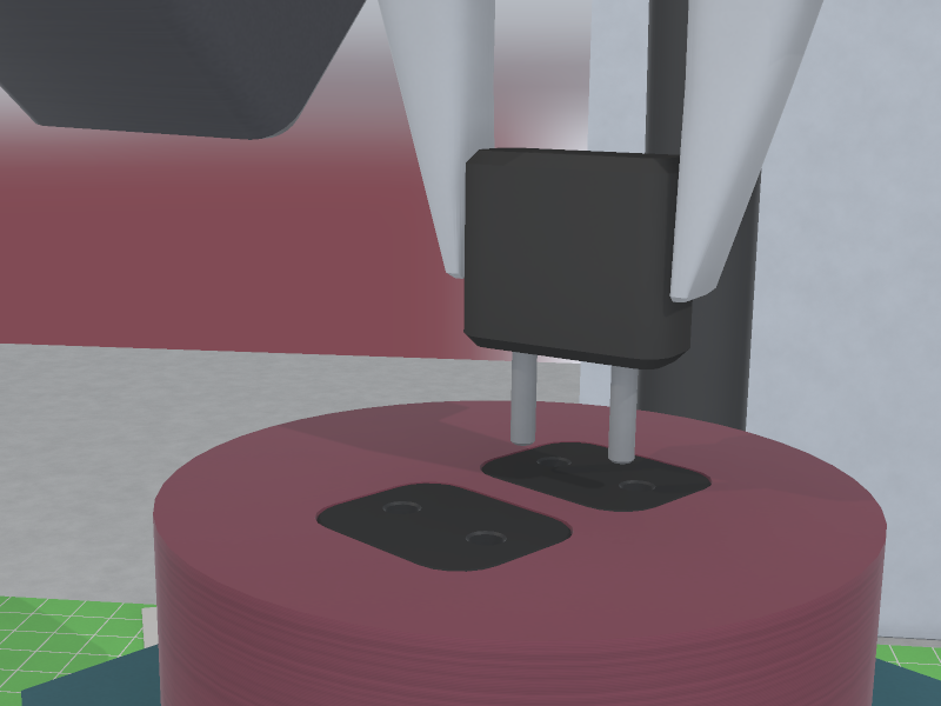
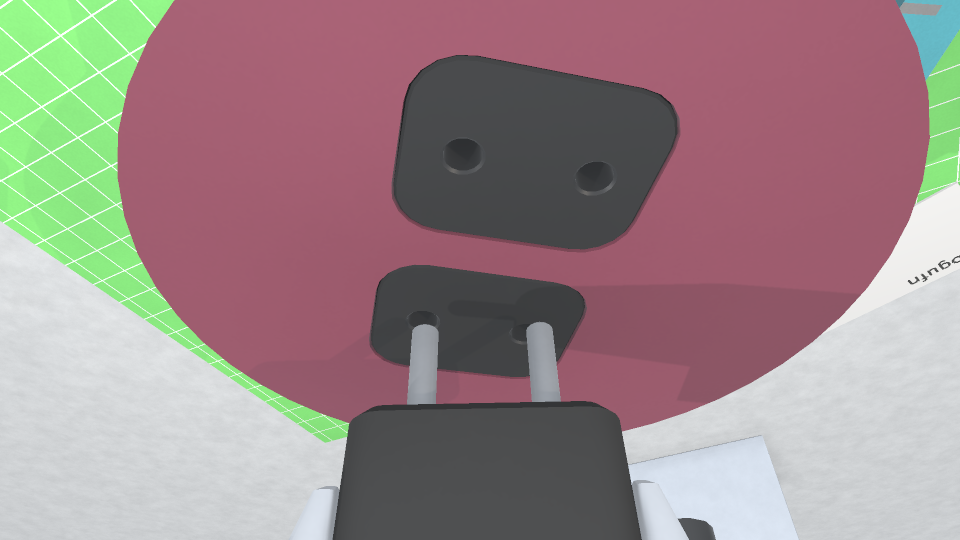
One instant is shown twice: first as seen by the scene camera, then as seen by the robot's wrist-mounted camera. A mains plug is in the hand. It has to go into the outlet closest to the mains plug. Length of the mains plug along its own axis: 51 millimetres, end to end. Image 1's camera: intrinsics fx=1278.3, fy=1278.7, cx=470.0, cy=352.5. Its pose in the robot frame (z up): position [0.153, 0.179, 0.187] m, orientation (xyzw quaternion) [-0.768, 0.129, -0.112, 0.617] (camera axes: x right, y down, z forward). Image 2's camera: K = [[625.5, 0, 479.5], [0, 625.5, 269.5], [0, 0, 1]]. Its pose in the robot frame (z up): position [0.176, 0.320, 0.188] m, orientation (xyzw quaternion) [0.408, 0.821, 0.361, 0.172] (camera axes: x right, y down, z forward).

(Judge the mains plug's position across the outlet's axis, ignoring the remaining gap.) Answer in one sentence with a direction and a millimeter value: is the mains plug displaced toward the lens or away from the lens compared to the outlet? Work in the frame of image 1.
It is displaced 5.4 mm toward the lens.
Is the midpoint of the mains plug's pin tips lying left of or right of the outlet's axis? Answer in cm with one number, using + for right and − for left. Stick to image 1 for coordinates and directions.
-0.42
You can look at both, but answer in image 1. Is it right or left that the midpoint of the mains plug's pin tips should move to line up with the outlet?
right
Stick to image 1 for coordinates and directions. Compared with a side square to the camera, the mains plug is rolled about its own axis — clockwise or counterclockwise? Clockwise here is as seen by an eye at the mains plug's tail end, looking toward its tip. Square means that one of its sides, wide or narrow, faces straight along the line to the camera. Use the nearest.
clockwise
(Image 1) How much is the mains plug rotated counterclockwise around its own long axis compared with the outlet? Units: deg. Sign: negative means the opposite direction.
13
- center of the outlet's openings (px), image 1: (594, 473)
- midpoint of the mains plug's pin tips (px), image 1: (570, 451)
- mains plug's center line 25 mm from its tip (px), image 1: (575, 308)
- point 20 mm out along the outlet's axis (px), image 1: (598, 362)
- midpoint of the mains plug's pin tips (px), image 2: (482, 329)
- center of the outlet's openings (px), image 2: (474, 328)
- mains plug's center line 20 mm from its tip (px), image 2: (484, 438)
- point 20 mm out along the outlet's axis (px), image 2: (475, 428)
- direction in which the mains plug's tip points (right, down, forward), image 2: [-0.01, -0.73, 0.68]
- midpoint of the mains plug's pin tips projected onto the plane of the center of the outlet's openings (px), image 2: (481, 304)
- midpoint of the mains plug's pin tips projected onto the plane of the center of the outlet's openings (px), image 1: (569, 481)
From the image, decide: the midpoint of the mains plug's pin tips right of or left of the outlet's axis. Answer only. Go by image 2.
right
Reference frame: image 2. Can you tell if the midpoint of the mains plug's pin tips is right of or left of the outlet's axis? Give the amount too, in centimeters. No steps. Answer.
0.13 cm right
